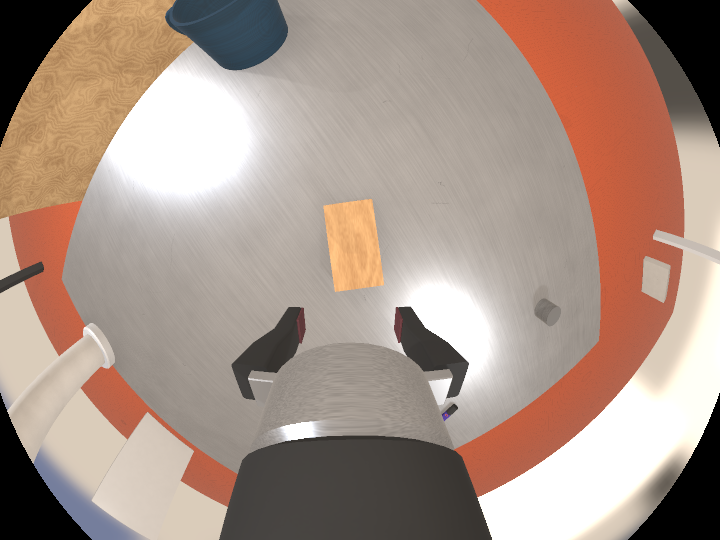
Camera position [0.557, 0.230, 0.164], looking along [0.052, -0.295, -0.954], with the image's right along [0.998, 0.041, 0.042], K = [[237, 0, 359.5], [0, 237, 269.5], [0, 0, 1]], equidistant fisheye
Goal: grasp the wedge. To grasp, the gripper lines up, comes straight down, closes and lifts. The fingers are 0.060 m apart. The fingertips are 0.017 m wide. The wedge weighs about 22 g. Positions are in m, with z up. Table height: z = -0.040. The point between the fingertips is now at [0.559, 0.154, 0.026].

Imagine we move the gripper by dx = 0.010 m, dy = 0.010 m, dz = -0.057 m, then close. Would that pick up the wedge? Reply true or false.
true

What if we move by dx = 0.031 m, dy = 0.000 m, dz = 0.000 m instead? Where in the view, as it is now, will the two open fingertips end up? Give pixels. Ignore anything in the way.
[351, 320] and [437, 317]

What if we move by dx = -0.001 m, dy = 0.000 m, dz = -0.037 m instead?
[311, 296] and [386, 296]
